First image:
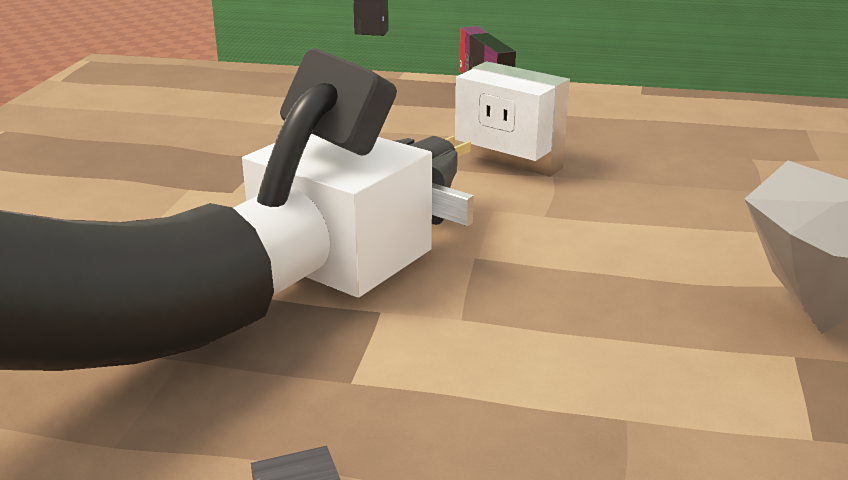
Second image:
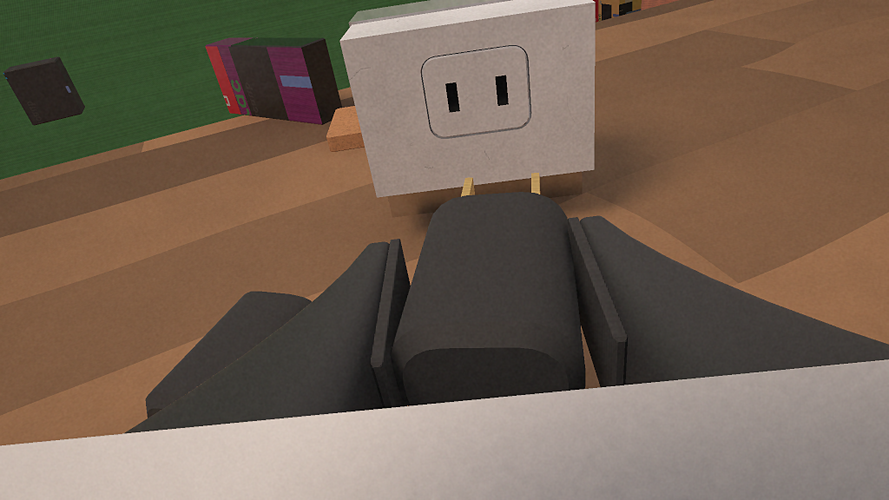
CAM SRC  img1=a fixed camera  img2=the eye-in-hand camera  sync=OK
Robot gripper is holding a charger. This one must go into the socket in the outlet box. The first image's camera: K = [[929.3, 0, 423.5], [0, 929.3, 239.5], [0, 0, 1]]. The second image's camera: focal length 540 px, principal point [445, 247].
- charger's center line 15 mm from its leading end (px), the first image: [445, 150]
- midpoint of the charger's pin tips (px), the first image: [462, 143]
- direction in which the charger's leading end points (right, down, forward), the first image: [0.69, -0.34, 0.64]
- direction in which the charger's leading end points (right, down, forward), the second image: [0.13, -0.55, 0.82]
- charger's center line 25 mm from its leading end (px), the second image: [496, 262]
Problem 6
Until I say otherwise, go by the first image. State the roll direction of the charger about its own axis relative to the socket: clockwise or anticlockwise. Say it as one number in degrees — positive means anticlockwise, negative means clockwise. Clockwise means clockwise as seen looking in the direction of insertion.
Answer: 0
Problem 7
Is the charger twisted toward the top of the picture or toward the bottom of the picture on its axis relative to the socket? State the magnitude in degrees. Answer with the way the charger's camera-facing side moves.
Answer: 0°
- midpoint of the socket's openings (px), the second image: [477, 94]
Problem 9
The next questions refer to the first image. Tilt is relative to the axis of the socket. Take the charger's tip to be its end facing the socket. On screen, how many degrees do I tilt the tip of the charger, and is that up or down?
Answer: 4°, up
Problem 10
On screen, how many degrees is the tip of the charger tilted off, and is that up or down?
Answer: 4°, down
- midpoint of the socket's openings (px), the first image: [496, 113]
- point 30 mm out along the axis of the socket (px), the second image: [484, 137]
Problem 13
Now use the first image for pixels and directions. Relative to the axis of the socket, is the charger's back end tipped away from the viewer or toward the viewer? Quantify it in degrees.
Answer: away, 6°
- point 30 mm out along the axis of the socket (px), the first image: [470, 126]
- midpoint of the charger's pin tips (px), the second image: [503, 188]
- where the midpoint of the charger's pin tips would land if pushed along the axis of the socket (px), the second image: [488, 115]
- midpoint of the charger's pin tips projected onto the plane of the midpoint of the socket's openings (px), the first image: [499, 122]
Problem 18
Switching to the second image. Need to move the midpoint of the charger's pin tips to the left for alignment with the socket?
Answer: yes
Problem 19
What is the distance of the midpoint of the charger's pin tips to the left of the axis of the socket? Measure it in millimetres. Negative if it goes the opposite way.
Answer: -1.9
